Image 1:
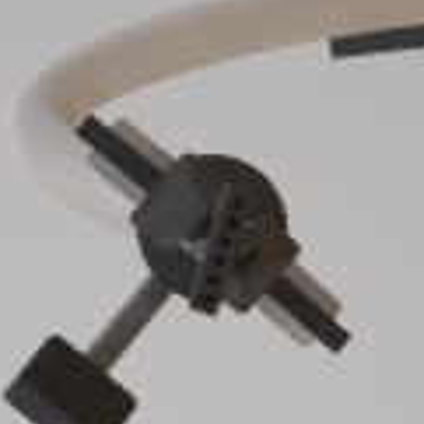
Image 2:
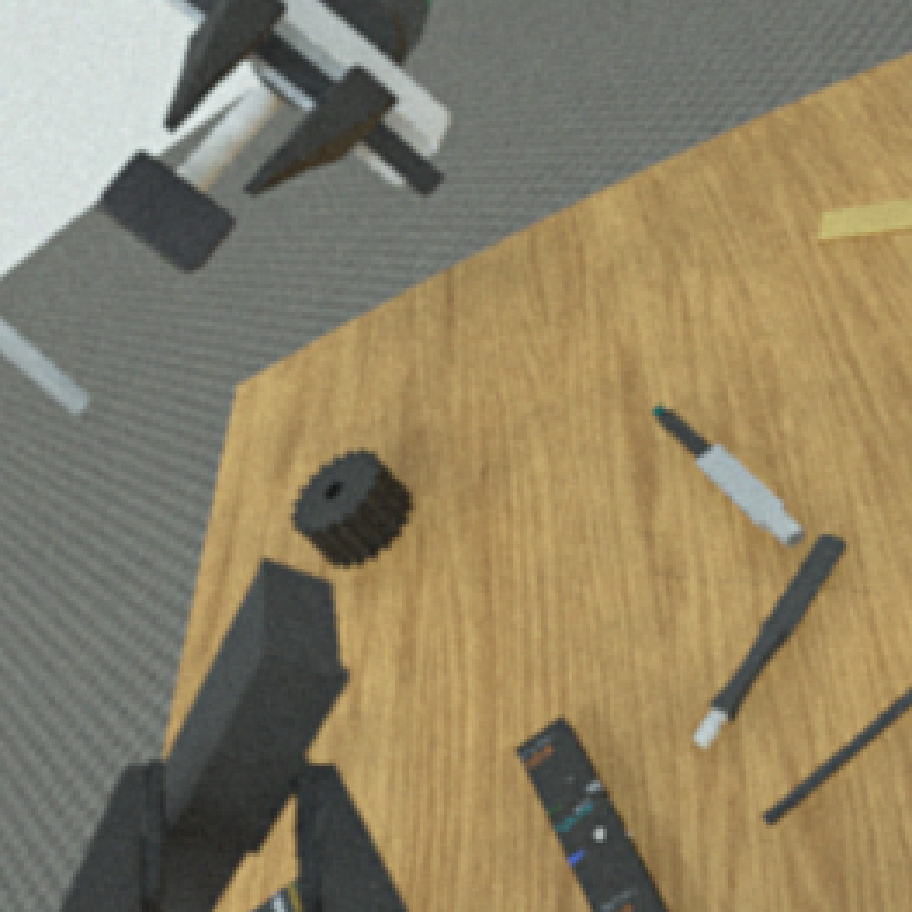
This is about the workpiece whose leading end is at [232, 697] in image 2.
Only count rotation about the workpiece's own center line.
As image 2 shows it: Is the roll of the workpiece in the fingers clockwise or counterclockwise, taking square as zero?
Clockwise
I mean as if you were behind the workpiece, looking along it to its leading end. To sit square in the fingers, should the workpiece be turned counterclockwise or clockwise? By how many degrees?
Counterclockwise, 23°
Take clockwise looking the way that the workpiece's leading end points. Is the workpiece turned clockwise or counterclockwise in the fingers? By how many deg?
Clockwise, 23°
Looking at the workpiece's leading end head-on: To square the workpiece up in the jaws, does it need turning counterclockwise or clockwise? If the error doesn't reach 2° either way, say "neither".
Clockwise
